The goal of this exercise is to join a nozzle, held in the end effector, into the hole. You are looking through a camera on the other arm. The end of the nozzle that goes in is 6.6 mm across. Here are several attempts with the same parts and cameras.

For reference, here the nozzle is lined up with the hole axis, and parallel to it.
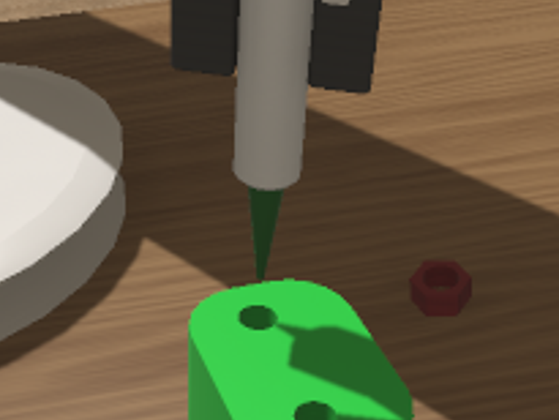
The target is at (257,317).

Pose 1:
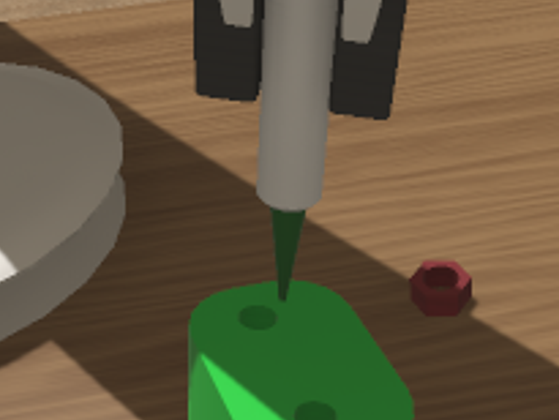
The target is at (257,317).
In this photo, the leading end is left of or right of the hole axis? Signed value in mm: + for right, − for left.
4.2

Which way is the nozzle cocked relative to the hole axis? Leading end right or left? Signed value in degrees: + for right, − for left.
0.7

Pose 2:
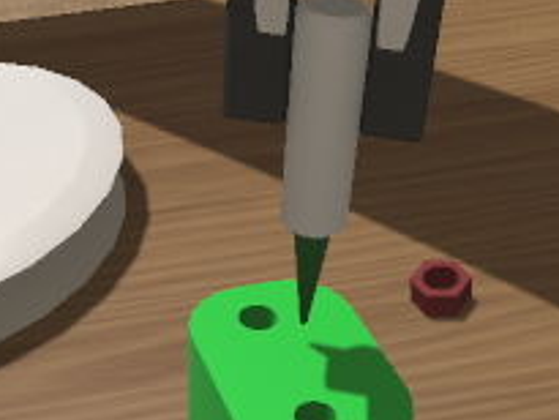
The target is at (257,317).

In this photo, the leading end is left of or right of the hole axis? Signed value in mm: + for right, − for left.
8.2

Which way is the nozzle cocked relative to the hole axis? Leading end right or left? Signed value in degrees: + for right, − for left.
0.0

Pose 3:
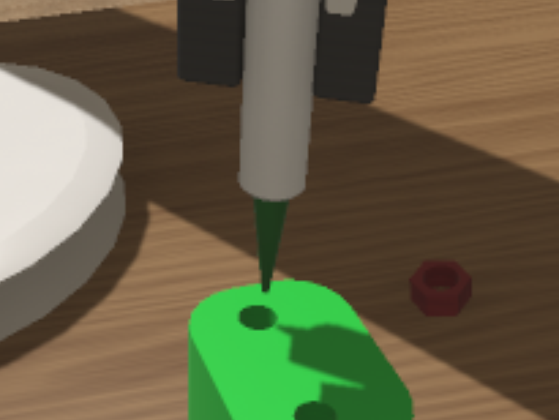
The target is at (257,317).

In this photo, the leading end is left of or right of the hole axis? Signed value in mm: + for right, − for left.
1.0

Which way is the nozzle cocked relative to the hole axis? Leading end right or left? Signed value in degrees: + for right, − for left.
0.2

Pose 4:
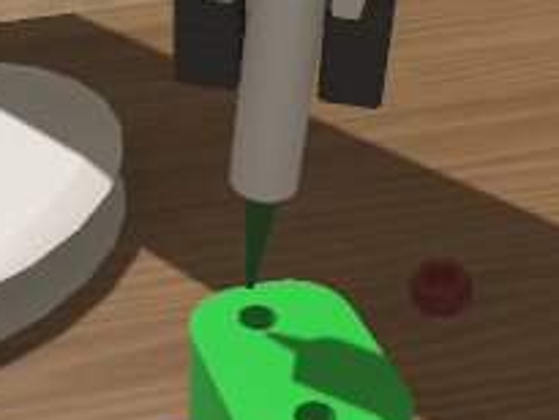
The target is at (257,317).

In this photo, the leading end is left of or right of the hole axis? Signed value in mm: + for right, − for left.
-1.8

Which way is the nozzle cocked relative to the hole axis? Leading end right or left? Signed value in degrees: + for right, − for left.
-3.5

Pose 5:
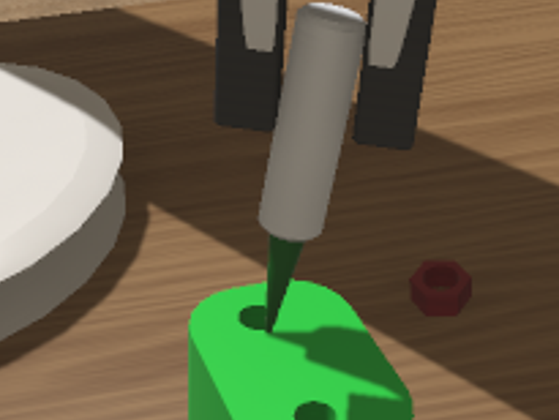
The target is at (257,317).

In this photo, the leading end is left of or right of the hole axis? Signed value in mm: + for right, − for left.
2.0

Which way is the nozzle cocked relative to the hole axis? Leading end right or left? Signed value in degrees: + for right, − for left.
-6.4

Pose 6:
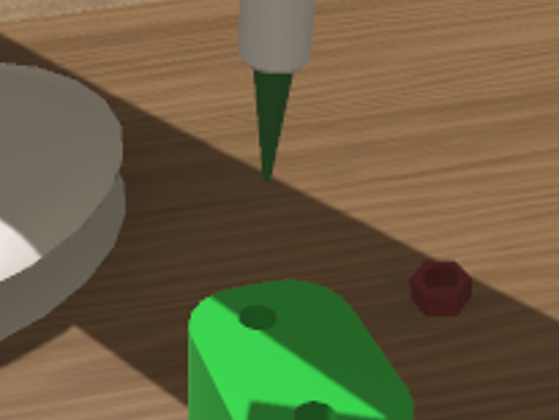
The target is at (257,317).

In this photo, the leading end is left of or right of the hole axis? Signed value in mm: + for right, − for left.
0.0

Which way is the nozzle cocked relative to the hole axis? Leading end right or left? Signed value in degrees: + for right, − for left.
0.0

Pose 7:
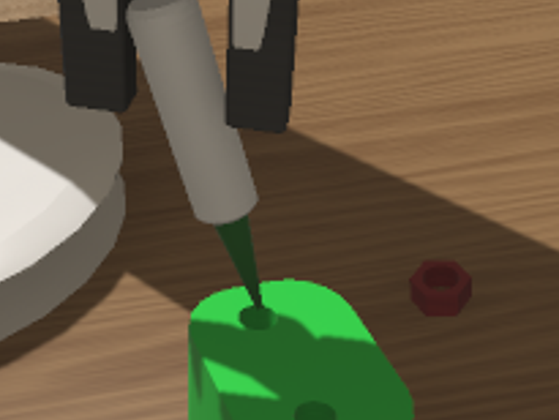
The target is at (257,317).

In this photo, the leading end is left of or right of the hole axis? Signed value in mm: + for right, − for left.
0.2

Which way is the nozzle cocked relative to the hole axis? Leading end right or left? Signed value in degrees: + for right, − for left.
17.7
